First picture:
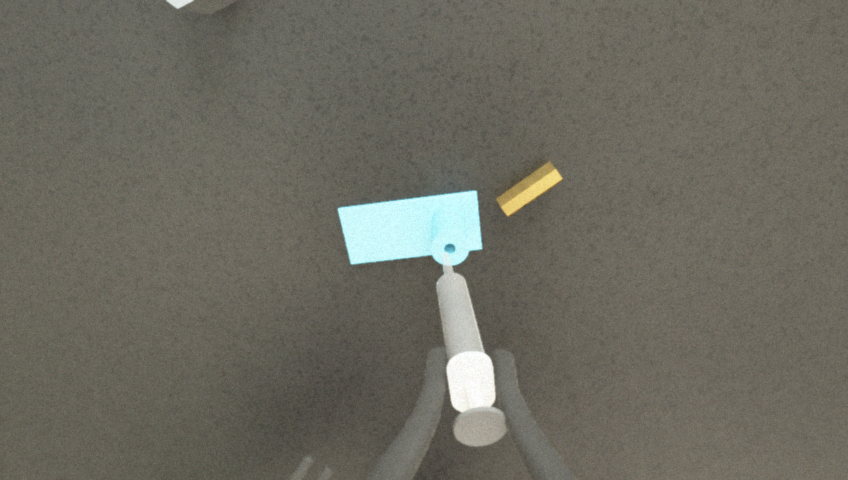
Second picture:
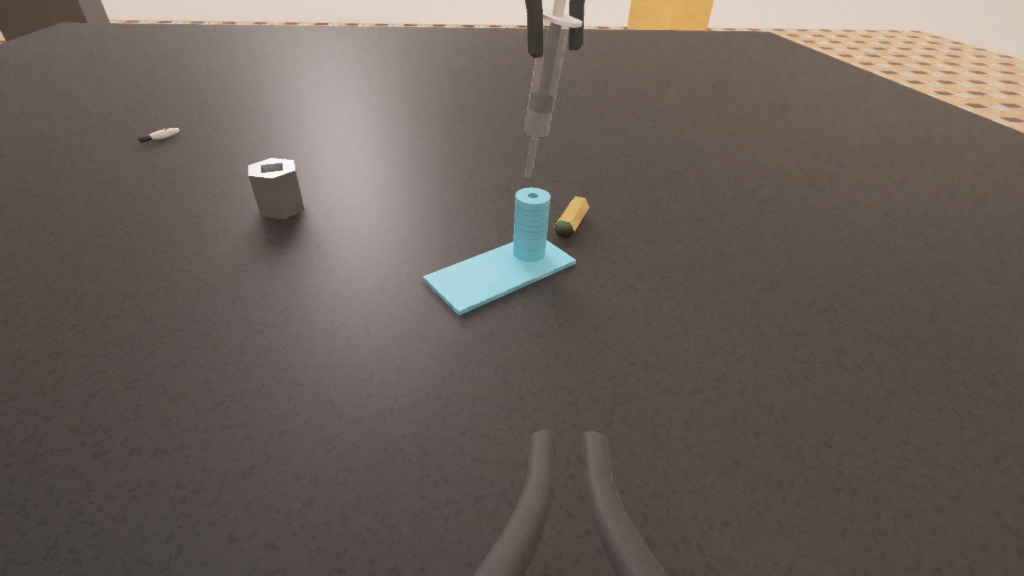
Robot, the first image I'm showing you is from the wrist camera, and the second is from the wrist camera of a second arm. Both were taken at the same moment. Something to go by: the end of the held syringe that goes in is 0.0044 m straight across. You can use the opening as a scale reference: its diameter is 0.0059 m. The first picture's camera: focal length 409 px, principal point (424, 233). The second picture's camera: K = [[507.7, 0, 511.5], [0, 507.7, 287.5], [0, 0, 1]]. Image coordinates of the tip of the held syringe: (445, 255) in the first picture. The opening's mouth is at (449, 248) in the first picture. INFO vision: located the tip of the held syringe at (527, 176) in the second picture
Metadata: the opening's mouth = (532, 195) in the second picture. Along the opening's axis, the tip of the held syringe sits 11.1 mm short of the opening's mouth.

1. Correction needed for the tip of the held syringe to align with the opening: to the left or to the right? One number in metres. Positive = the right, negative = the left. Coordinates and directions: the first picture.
0.003
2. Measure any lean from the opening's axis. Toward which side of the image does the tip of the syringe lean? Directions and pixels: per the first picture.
Left
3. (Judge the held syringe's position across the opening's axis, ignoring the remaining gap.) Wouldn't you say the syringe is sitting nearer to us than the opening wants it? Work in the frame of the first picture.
Yes
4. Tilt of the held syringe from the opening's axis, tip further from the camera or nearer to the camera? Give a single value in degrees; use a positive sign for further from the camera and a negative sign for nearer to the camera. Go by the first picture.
-4.8
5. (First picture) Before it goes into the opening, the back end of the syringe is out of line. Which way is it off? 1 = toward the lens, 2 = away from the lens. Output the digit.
2
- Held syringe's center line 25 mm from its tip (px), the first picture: (451, 286)
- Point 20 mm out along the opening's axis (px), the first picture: (451, 268)
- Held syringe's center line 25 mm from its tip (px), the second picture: (536, 130)
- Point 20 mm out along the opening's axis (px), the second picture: (535, 160)
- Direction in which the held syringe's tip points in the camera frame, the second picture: [-0.15, 0.77, 0.62]
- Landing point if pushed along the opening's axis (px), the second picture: (526, 195)
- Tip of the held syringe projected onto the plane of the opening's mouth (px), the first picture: (444, 245)
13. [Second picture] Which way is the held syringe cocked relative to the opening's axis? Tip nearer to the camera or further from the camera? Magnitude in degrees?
1.0 deg further
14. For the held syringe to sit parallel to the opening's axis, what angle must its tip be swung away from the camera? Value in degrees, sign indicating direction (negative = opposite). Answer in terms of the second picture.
-1.0
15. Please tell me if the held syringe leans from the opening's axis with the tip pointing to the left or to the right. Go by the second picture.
Left
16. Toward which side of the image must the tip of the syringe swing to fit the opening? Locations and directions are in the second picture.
Right
